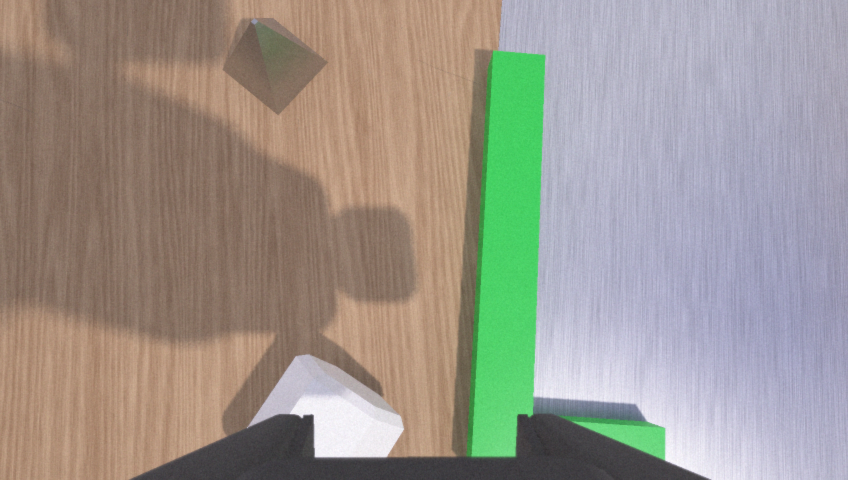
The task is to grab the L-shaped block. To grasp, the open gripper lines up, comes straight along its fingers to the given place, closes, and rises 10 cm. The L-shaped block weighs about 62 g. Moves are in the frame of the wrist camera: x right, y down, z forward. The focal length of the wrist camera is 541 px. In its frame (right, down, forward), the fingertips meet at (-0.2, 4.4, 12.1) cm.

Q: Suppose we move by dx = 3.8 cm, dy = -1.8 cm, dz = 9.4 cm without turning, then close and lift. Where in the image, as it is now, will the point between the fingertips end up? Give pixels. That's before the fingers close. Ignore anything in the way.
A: (515, 304)

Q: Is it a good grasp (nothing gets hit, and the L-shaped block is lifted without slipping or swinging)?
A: Yes.

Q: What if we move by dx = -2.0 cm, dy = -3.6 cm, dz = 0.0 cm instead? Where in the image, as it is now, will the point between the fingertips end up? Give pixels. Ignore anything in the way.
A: (327, 275)

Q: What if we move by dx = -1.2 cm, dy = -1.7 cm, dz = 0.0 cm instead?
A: (362, 358)

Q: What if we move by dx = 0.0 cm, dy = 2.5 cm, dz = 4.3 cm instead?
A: (418, 465)

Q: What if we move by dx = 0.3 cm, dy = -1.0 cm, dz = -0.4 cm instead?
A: (427, 394)

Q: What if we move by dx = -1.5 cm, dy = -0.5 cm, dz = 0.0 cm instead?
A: (350, 411)

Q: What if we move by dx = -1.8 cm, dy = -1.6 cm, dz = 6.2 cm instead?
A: (366, 322)
